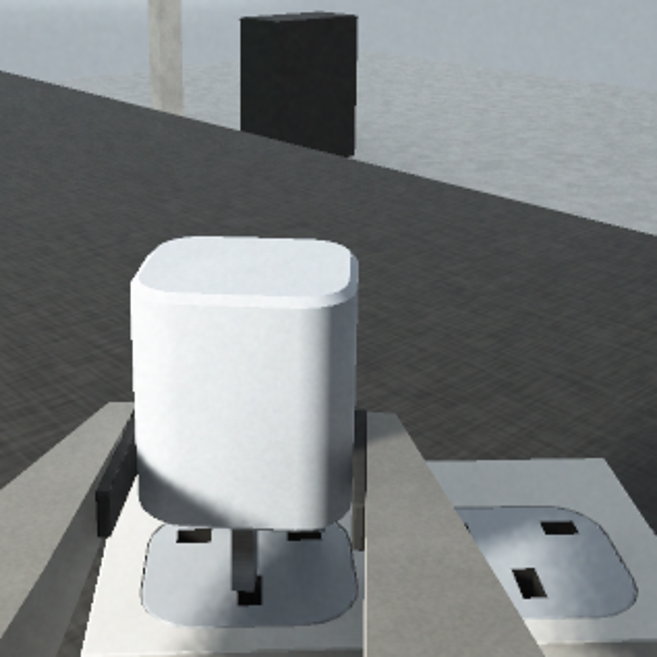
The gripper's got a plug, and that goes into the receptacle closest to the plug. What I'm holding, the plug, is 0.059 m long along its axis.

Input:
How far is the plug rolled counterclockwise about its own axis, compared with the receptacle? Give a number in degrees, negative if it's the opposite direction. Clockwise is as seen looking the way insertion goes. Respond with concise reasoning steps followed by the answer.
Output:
Across its tip, its midline runs from [176, 550] to [323, 557]
Matched to the receptacle, that would run from [175, 555] to [323, 552]
So it's rolled about 7° clockwise
=> -7

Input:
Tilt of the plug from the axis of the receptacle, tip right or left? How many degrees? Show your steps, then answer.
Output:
Tip at [250, 553]
50 mm back along its center line: [248, 310]
If it were straight, that would be at [248, 310]
The difference has a component of 0.1 px left
At about 5.62 px/mm, that's 0.1 / 5.62 = 0.0 mm
Its upper end leans asin(0.0 / 50) = 0° that way
=> 0°
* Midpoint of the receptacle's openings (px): [249, 564]
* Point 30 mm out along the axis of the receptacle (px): [248, 423]
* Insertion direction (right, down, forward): [-0.01, 0.97, 0.26]
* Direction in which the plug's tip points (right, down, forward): [-0.01, 0.96, 0.26]
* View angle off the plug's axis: 54°
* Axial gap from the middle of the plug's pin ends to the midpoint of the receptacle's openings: 2.2 mm
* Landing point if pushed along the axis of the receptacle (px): [250, 563]
